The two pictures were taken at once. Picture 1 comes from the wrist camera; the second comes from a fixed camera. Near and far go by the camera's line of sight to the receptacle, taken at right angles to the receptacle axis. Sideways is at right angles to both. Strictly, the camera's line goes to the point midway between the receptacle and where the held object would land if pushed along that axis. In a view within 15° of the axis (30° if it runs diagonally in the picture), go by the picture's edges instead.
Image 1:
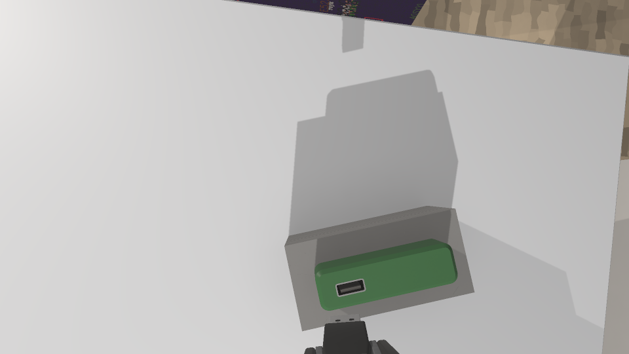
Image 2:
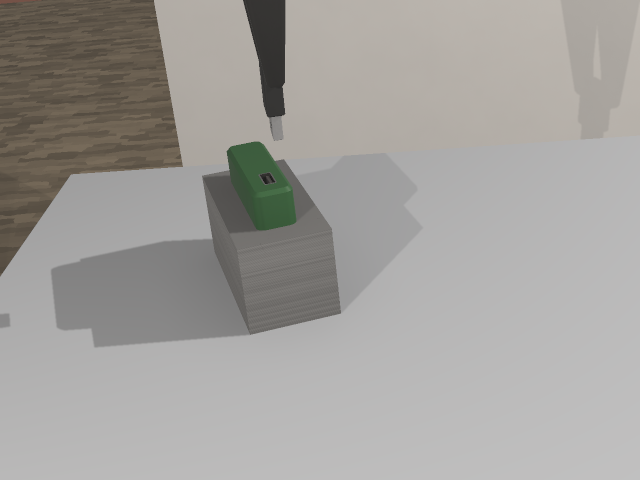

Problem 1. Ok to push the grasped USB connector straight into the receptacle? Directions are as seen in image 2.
Not yet. Tilt the grasped USB connector's back end 4.8° away from the camera, pivoting on its tip. Roll it 6.6° counterclockwise, as seen from its back end. Move the grasped USB connector 0.69 cm left and 0.52 cm away from the camera. Then push it straight in.
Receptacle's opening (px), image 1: (350, 287)
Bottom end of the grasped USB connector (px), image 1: (344, 320)
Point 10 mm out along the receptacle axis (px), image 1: (353, 293)
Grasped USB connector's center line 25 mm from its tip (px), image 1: (346, 348)
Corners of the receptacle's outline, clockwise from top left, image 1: (336, 285), (362, 279), (364, 289), (338, 295)
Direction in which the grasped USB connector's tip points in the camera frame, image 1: [0.06, 0.02, 1.00]
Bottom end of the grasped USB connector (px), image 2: (277, 134)
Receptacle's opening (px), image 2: (267, 178)
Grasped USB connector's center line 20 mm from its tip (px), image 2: (272, 93)
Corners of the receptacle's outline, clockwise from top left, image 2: (259, 174), (269, 172), (275, 182), (265, 184)
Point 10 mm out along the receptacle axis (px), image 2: (264, 158)
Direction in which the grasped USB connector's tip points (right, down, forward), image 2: [0.07, 0.85, 0.52]
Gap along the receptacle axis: 2.27 cm
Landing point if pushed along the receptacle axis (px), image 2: (283, 180)
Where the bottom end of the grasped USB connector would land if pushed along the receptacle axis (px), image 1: (339, 303)
